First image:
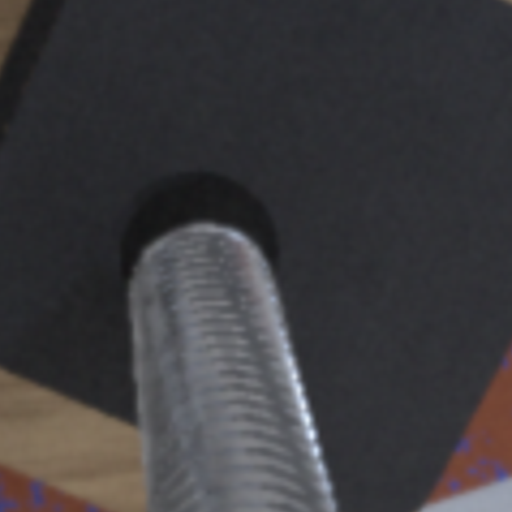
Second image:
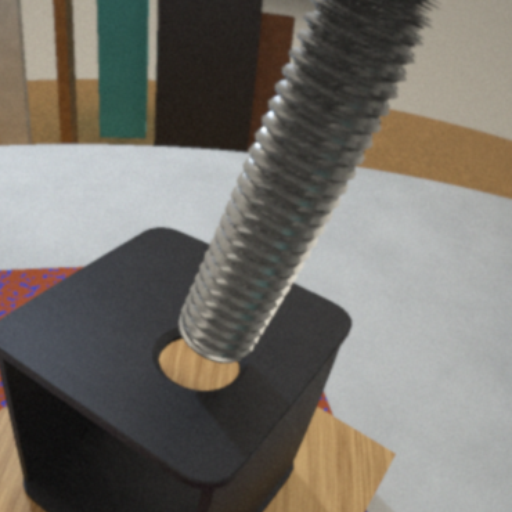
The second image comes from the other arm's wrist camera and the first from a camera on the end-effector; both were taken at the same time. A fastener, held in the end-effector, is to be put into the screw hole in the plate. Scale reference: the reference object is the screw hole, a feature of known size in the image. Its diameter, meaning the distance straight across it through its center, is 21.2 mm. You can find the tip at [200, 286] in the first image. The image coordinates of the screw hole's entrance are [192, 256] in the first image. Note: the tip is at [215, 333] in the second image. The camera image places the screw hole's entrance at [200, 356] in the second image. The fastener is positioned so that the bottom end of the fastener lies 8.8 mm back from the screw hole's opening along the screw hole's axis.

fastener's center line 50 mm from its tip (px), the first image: [231, 466]
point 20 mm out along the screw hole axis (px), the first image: [217, 281]
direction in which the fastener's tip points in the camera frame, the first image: [0.09, -0.42, 0.90]
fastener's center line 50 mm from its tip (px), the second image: [300, 165]
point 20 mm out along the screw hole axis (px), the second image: [209, 293]
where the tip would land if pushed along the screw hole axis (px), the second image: [210, 359]
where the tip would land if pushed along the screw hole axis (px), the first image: [190, 275]

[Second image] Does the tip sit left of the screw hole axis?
no

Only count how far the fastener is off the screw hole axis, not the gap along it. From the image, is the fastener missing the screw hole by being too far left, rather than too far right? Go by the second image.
No

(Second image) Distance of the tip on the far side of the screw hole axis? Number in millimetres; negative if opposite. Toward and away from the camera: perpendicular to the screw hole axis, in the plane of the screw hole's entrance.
-0.4

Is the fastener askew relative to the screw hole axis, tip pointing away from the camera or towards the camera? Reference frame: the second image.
away

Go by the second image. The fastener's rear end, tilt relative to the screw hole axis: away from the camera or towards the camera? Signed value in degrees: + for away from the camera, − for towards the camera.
-6

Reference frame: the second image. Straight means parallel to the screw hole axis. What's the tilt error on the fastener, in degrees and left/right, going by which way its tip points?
13° left

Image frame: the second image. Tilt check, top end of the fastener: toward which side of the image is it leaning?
Right
